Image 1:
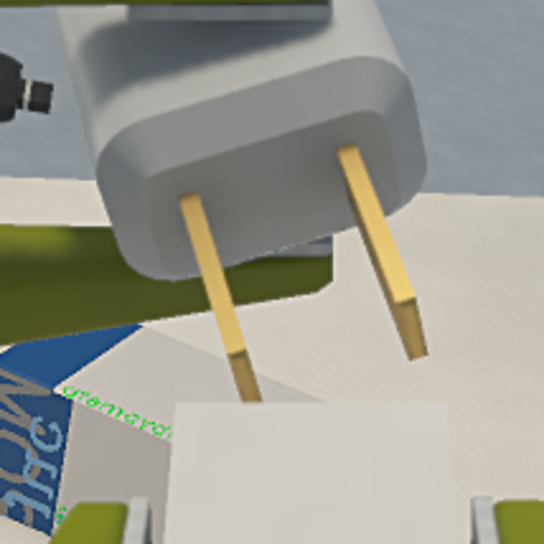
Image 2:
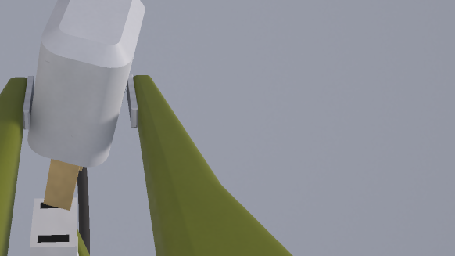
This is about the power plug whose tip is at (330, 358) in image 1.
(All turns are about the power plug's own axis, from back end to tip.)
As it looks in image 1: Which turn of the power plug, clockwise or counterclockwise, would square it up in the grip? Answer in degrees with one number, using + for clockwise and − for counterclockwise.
13
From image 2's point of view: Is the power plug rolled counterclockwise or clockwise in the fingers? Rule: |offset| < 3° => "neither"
Clockwise
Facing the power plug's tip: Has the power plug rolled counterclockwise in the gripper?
Yes
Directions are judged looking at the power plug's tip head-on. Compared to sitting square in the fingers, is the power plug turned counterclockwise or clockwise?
Counterclockwise
